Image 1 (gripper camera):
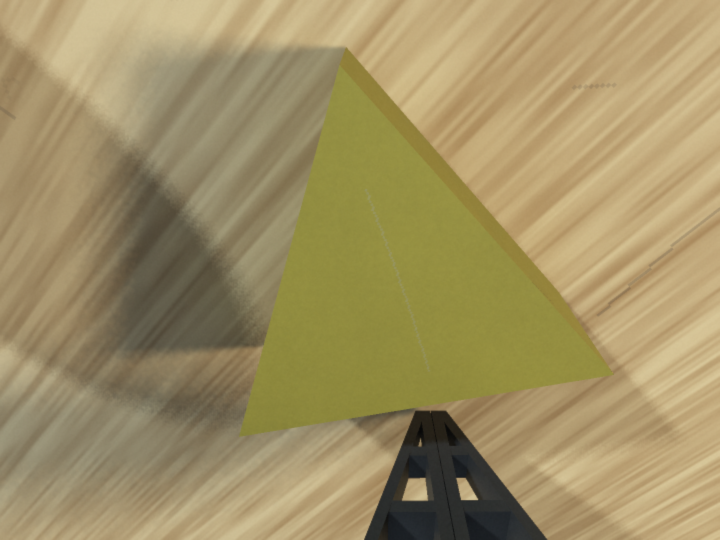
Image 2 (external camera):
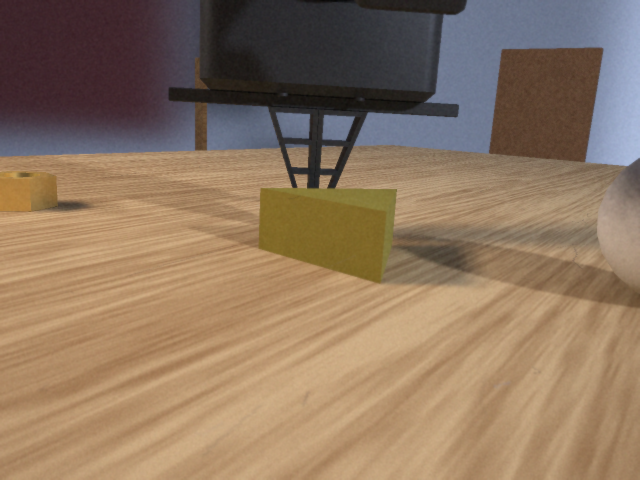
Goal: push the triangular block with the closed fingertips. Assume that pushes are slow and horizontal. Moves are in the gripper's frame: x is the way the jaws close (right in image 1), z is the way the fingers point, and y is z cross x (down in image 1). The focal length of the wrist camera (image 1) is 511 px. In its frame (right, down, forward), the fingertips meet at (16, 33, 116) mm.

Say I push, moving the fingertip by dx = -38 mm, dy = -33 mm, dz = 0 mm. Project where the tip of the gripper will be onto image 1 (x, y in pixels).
(247, 293)

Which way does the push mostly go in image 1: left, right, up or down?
left

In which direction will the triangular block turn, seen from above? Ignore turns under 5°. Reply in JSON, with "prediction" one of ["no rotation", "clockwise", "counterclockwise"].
{"prediction": "clockwise"}

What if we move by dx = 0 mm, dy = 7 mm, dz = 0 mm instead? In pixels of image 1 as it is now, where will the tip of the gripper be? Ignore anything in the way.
(428, 438)

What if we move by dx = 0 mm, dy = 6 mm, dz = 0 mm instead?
(429, 435)
